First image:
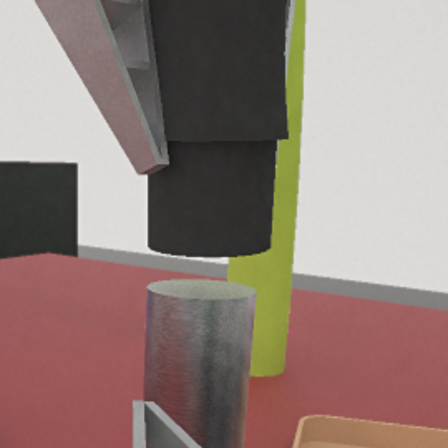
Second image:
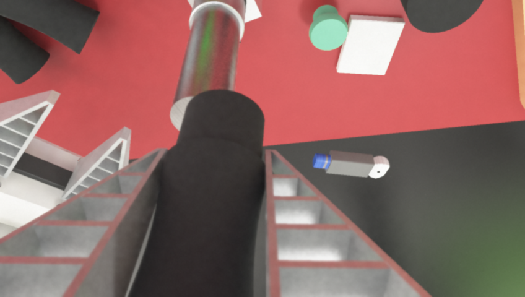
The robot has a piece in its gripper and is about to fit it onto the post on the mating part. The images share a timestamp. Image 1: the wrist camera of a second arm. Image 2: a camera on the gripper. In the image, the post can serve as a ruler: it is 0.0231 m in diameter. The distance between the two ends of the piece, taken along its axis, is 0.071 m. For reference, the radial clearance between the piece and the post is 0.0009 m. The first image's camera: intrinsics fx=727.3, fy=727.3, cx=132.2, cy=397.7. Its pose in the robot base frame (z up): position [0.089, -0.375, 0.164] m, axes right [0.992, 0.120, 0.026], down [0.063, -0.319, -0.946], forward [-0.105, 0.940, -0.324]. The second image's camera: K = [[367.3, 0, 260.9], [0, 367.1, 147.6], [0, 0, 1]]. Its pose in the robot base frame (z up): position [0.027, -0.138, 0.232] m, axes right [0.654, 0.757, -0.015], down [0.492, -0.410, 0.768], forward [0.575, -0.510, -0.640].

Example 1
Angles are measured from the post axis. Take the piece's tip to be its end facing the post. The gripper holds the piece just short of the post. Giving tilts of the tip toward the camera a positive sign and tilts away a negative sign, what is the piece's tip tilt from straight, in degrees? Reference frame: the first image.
-2°
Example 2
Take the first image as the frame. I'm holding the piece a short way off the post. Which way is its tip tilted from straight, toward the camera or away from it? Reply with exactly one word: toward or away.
away
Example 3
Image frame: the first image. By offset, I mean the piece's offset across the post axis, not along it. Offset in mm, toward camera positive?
-13 mm
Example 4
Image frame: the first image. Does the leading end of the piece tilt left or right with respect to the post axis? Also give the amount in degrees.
Right, 2°
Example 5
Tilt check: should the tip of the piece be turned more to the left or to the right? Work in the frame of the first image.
left
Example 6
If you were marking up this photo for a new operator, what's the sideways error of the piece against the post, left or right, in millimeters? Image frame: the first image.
Right, 1 mm
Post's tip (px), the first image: (201, 288)
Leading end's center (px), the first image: (208, 247)
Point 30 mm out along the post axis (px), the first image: (210, 138)
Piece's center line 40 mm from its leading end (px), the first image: (214, 50)
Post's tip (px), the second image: (201, 119)
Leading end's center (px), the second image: (225, 118)
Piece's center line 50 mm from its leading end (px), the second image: (200, 257)
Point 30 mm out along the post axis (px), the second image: (190, 185)
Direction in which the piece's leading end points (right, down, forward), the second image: [0.07, -0.77, 0.64]
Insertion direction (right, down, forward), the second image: [0.02, -0.77, 0.64]
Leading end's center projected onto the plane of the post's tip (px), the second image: (226, 104)
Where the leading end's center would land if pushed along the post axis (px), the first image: (206, 279)
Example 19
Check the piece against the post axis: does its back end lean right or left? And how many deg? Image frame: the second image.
Left, 3°
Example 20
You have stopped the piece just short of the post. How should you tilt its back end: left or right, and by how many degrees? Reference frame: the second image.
Right, 3°
